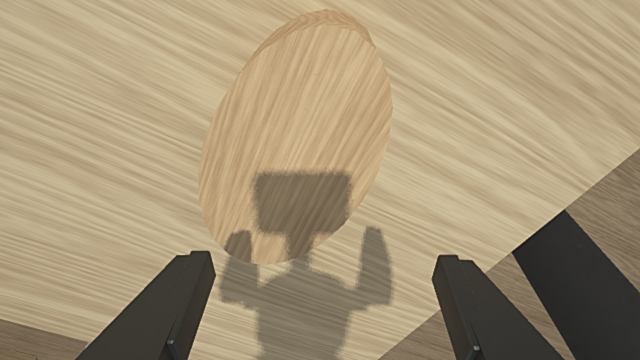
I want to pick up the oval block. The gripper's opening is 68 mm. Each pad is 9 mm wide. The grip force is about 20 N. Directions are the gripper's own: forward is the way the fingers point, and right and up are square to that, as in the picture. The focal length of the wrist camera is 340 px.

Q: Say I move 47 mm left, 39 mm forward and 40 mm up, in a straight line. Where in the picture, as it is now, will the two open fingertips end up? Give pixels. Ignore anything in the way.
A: [86, 90] and [286, 92]

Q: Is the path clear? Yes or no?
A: Yes

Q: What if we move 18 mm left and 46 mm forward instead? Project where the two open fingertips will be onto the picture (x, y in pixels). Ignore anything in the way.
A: [200, 179] and [362, 181]

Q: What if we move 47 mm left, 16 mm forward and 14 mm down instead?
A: [107, 254] and [289, 258]

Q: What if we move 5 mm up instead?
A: [211, 252] and [437, 256]

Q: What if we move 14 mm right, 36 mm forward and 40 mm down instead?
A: [280, 264] and [427, 266]
